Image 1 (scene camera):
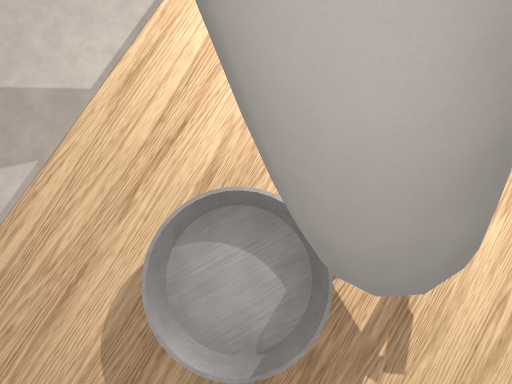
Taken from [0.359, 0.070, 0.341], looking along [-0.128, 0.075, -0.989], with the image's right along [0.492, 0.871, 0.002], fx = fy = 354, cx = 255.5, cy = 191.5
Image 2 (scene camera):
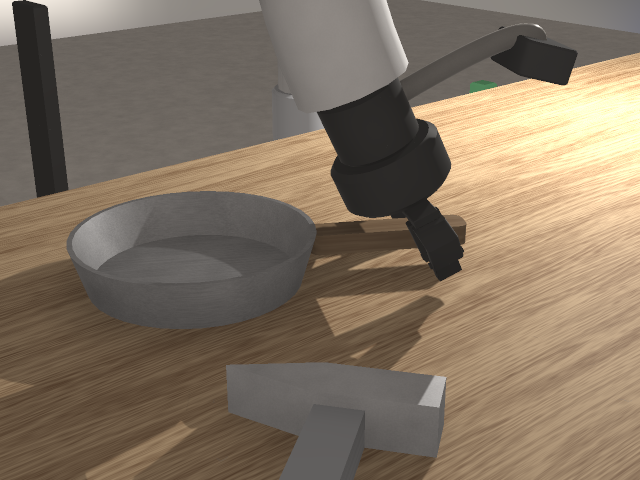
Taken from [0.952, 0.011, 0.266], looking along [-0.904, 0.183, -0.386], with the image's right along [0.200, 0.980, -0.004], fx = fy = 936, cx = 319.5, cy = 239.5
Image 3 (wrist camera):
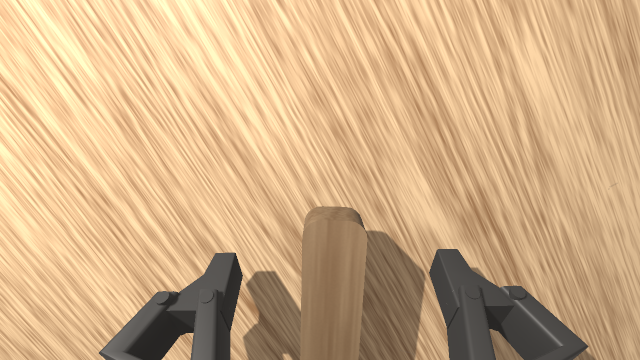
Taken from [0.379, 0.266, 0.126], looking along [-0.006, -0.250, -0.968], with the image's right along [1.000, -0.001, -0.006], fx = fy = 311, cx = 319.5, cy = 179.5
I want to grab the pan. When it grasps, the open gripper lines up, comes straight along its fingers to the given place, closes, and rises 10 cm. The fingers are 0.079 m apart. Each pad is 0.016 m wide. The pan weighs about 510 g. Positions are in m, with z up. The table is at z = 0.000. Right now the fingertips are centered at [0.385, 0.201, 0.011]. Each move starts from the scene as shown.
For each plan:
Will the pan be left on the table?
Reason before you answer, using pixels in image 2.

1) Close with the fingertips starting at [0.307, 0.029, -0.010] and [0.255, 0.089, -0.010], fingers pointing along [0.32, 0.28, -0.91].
Open fingertips: [171, 252] and [243, 221]
Their height above the table: -0.010 m
Way in: a finger hits the pan at [148, 197].
Answer: Yes.

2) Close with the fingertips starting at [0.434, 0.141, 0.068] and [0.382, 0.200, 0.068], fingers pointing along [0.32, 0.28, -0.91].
Open fingertips: [359, 200] and [428, 168]
Their height above the table: 0.068 m
Way in: clear.
Between the pads: nothing. They close 0.039 m short of it.
Answer: Yes.
